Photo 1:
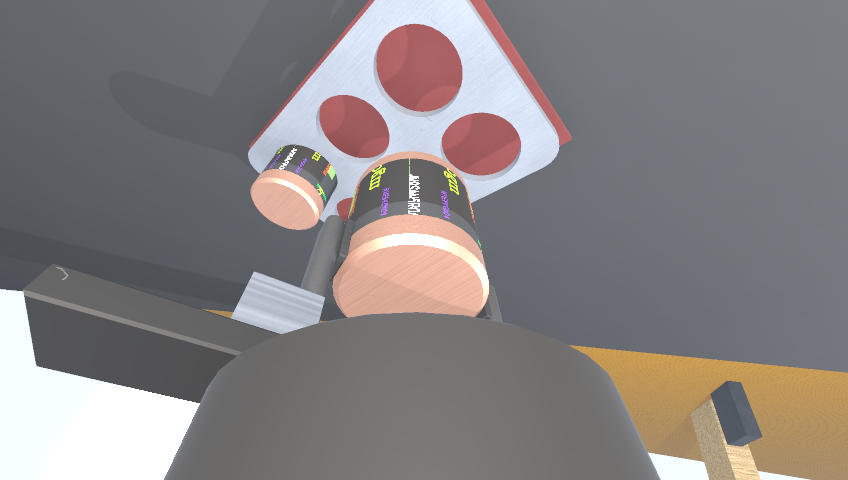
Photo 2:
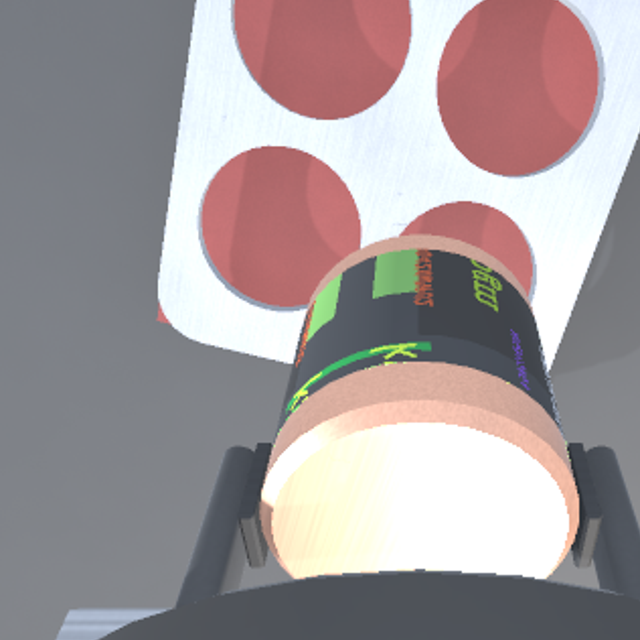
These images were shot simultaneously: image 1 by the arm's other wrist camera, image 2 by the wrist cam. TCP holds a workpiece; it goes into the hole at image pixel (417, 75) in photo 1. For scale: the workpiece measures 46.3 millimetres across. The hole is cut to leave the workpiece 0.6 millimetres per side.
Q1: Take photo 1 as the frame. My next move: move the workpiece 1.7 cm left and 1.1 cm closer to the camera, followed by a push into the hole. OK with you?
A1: Not yet. Swing the workpiece's rear end 8° left and 13° farther from the camera, pivoting on its leading end. Then make that move, and slide it straight in.
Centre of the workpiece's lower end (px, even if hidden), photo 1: (411, 201)
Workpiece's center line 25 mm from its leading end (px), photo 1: (411, 240)
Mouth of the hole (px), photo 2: (461, 281)
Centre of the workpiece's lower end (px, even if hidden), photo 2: (419, 339)
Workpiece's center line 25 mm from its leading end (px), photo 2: (419, 417)
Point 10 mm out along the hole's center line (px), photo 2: (465, 289)
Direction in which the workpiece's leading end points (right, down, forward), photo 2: [0.00, -0.64, 0.77]
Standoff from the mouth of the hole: 7.8 cm
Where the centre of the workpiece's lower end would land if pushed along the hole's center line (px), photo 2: (398, 258)
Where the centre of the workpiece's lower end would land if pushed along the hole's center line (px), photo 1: (439, 106)

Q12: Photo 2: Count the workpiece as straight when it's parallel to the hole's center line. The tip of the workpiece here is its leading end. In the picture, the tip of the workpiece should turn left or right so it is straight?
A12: left

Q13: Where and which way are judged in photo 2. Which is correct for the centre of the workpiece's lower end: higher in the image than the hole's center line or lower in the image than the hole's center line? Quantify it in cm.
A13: 0.7 cm higher
